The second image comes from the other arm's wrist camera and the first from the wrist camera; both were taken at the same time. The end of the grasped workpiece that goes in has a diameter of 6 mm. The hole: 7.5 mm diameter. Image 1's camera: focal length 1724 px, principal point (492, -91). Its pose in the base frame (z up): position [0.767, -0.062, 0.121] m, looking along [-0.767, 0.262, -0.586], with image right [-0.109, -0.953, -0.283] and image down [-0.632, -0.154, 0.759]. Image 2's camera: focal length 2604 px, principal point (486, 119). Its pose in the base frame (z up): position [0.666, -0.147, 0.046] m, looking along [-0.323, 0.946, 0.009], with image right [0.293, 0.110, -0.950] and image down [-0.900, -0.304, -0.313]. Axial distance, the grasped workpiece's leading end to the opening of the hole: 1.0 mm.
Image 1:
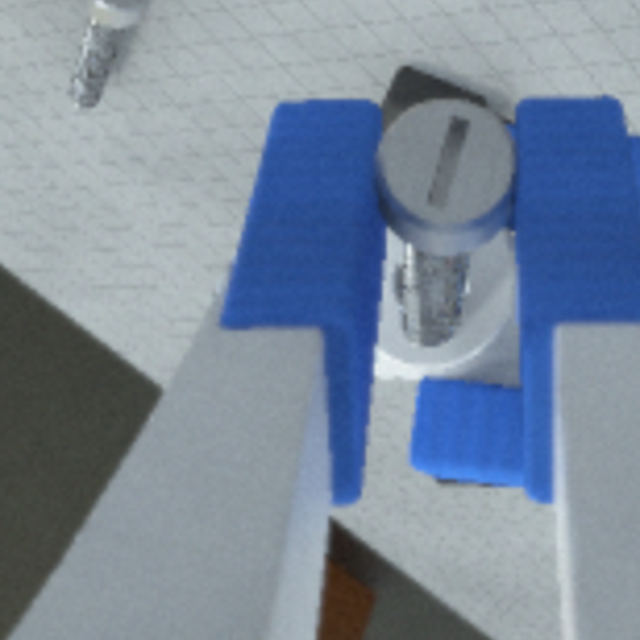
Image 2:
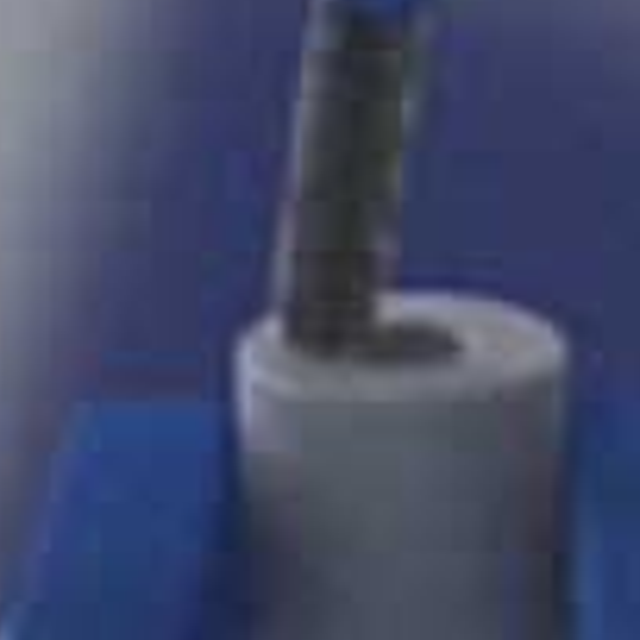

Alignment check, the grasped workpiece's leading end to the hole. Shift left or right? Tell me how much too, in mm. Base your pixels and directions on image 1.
0 mm

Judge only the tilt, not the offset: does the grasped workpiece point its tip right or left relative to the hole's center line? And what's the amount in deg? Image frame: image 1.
Left, 18.3°

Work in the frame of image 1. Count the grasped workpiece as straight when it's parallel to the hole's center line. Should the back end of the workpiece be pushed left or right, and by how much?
Left, 18.3°

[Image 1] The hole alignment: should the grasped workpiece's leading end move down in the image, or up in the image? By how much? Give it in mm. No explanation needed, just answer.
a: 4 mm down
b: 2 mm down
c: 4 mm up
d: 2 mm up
c

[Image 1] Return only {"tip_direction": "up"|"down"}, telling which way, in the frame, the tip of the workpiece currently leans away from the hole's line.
{"tip_direction": "down"}

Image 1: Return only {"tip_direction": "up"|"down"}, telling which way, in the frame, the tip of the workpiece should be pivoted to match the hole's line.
{"tip_direction": "up"}
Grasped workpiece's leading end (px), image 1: (429, 321)
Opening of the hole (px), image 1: (430, 279)
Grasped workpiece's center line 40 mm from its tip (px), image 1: (445, 182)
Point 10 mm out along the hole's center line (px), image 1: (401, 259)
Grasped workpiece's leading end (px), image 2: (322, 329)
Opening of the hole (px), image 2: (403, 342)
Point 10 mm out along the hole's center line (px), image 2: (402, 166)
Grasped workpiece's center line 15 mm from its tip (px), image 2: (356, 97)
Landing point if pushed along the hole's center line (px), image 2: (322, 346)
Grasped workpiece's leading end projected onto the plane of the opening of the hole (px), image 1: (432, 323)

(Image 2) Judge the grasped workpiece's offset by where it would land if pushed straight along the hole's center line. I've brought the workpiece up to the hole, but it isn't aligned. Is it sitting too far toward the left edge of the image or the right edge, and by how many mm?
The left edge, 4 mm

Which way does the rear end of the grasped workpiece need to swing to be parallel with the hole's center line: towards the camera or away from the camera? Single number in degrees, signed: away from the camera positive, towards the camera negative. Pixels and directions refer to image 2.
17.8

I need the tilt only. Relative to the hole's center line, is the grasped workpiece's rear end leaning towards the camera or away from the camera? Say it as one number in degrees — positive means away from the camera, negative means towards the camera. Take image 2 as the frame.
-17.8
